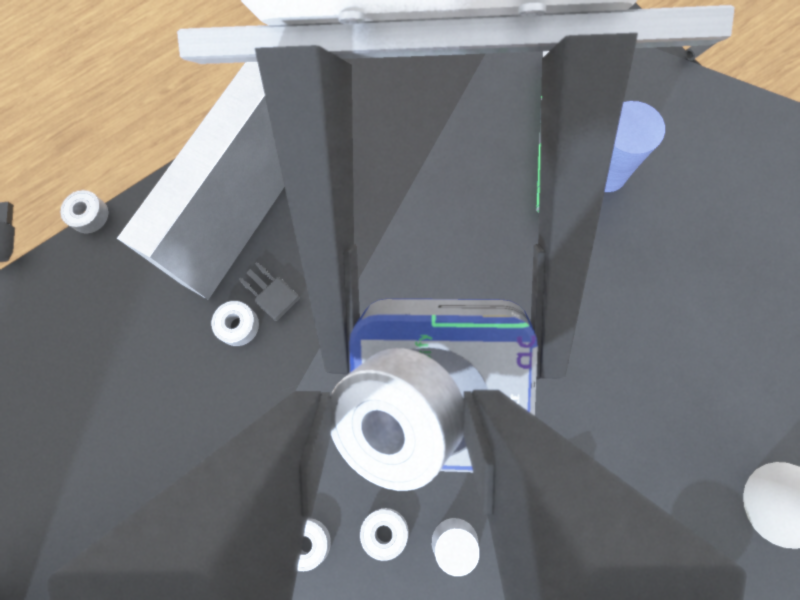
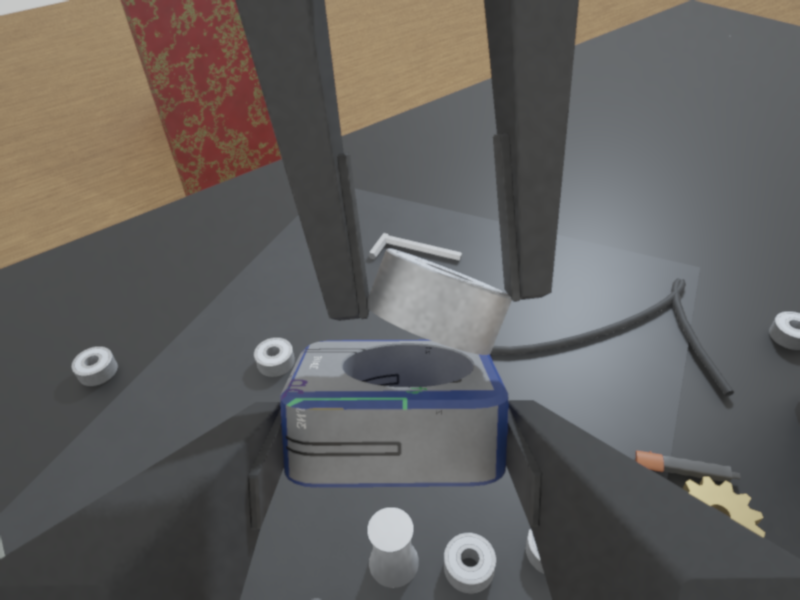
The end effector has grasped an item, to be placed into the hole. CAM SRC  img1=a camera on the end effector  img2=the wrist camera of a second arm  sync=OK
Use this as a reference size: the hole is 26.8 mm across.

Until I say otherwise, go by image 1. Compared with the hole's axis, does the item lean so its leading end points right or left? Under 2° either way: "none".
Right
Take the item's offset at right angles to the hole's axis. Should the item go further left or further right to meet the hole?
right
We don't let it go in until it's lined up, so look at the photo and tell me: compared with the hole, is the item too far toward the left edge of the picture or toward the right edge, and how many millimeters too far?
Toward the left edge, 4.5 mm
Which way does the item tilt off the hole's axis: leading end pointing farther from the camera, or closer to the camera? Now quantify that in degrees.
Closer, 9°
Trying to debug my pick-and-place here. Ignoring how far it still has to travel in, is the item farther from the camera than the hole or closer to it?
Closer
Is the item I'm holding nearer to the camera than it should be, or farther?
It's nearer than it should be.
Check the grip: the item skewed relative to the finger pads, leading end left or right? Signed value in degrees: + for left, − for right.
-28
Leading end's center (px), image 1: (408, 405)
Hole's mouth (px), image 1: (429, 404)
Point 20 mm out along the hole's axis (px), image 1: (423, 446)
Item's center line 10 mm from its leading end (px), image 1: (386, 428)
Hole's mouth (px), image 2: (407, 362)
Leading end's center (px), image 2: (428, 327)
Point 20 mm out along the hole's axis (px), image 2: (407, 267)
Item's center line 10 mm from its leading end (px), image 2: (446, 280)
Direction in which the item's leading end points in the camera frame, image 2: [-0.36, 0.93, 0.12]
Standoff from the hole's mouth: 8.5 mm
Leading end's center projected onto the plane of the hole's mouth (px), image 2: (427, 368)
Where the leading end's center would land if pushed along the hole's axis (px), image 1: (412, 390)
